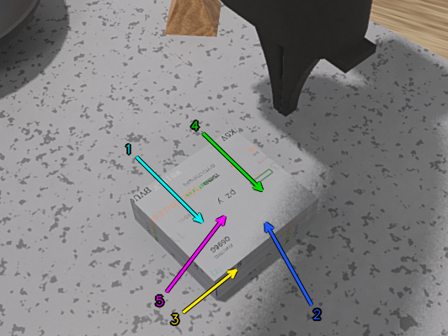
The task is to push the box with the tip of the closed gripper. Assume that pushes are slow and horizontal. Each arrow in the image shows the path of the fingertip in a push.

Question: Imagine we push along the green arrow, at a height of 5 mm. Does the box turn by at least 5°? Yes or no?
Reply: Yes
